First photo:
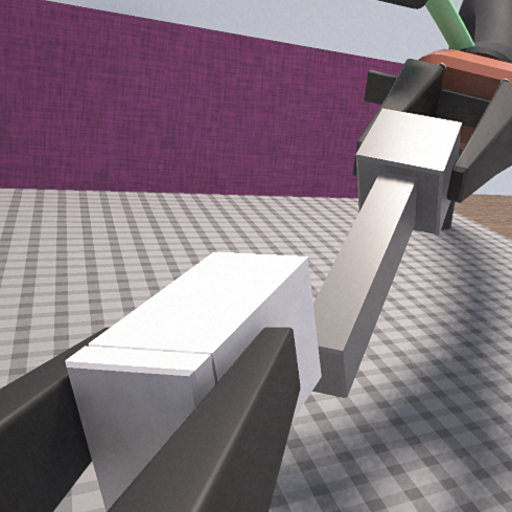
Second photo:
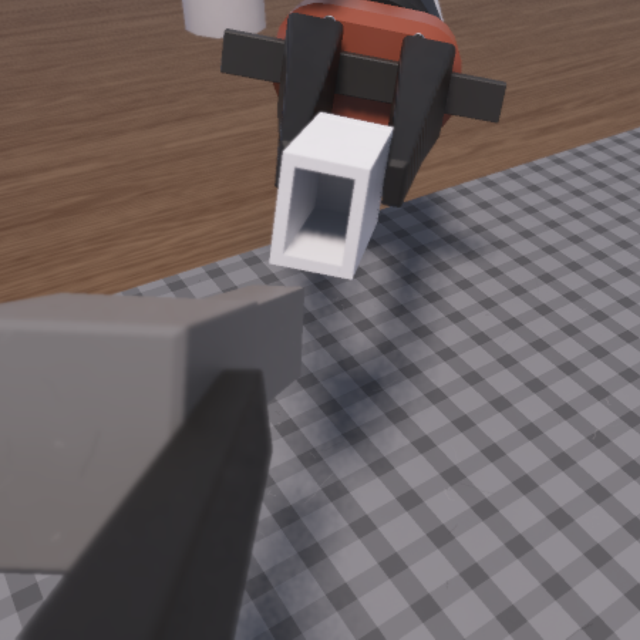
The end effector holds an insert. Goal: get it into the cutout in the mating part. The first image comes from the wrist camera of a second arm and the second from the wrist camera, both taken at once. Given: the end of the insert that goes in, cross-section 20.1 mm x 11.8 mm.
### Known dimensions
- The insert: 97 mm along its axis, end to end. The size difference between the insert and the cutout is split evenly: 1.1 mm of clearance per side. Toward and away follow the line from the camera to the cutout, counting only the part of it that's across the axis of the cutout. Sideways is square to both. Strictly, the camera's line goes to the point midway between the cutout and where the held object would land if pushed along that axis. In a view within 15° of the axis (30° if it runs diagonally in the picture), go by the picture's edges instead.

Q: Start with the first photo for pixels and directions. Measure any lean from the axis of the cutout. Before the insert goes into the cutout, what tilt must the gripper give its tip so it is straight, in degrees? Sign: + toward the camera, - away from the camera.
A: +18°

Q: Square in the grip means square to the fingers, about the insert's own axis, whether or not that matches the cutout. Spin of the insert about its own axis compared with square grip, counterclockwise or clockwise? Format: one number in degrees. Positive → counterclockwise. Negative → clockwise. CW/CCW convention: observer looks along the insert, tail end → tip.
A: -3

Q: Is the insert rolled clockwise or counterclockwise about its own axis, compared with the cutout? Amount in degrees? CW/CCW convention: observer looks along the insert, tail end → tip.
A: counterclockwise, 9 degrees

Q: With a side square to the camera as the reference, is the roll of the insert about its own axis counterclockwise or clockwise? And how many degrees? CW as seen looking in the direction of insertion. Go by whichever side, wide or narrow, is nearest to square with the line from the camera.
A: clockwise, 17 degrees

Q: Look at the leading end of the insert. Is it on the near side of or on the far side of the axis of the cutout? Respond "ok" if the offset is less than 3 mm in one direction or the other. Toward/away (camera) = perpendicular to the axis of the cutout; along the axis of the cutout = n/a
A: far side

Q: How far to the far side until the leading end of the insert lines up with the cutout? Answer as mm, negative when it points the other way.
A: -16

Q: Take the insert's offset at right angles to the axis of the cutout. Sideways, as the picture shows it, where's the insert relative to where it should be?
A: Too far right

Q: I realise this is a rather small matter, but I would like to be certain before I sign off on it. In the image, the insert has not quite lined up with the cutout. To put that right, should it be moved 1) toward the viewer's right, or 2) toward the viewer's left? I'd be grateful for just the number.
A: 2
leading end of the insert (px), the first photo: (320, 372)
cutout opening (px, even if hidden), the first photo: (269, 316)
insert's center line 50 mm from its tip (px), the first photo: (382, 233)
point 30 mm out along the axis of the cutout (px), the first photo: (324, 256)
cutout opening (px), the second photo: (318, 217)
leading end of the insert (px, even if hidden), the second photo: (277, 329)
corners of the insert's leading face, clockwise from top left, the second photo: (256, 287), (302, 289), (298, 371), (252, 369)
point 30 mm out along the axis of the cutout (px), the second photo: (285, 270)
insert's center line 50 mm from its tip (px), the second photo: (199, 370)
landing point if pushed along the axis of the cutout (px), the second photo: (292, 302)
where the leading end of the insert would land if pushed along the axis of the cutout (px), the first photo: (296, 409)
